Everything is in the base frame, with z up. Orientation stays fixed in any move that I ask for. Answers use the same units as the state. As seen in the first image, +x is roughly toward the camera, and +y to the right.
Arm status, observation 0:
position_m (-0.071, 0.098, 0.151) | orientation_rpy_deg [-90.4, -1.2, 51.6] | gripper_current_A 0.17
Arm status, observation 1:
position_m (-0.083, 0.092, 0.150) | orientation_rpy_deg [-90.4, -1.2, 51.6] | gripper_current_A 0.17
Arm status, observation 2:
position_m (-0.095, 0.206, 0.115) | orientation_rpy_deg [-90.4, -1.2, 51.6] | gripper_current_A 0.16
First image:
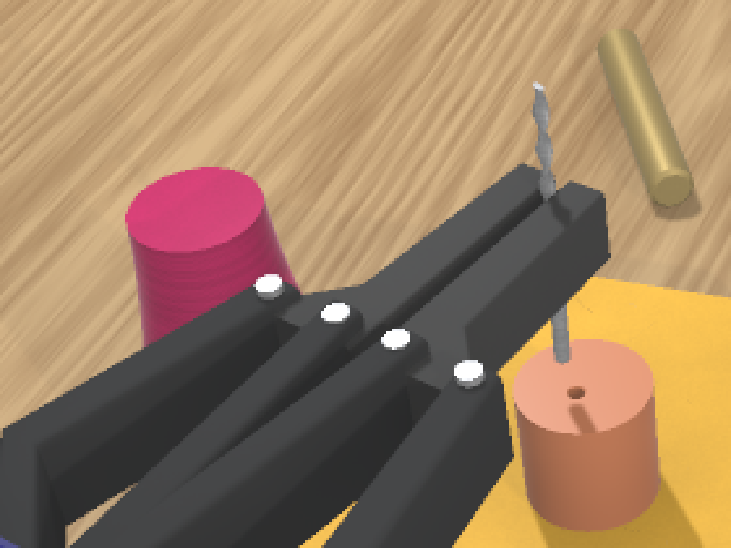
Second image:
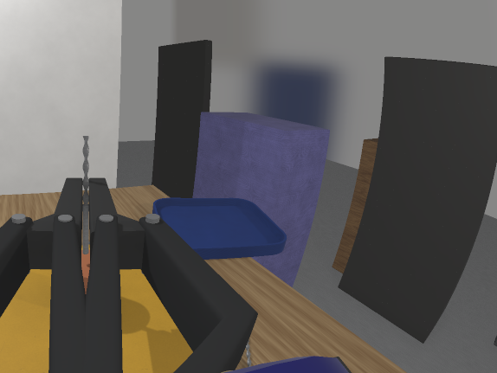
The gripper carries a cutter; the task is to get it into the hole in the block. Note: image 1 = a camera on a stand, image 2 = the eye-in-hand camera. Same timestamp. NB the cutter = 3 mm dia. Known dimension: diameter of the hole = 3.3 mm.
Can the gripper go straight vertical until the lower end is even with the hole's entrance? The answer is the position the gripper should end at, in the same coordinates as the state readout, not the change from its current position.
(-0.095, 0.206, 0.108)
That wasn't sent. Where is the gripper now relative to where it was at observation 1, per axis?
(-0.012, 0.114, -0.035)
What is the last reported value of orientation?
[-90.4, -1.2, 51.6]
